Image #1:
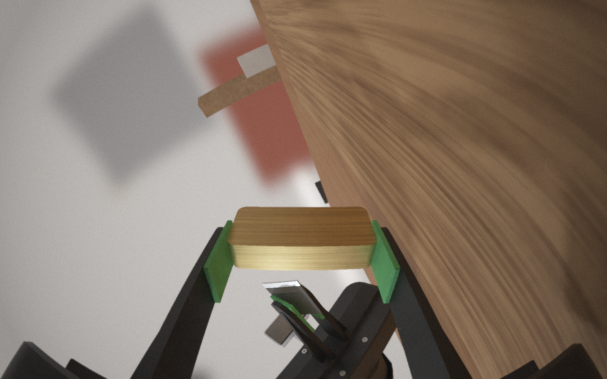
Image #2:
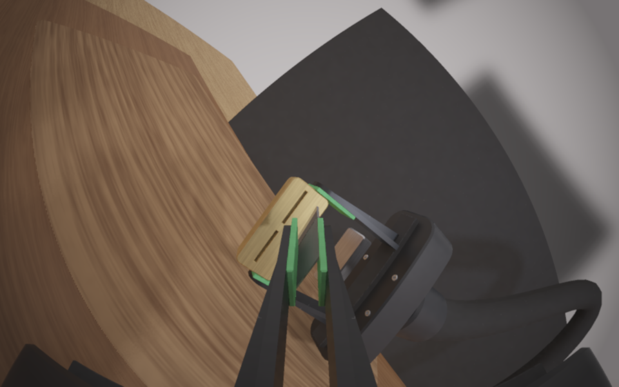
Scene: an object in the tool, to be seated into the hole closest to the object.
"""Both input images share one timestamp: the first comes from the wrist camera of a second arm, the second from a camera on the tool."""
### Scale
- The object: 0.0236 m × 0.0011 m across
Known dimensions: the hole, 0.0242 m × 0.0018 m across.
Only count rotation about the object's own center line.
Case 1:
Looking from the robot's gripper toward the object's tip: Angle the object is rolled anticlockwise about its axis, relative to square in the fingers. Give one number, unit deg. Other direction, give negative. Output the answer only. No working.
-28
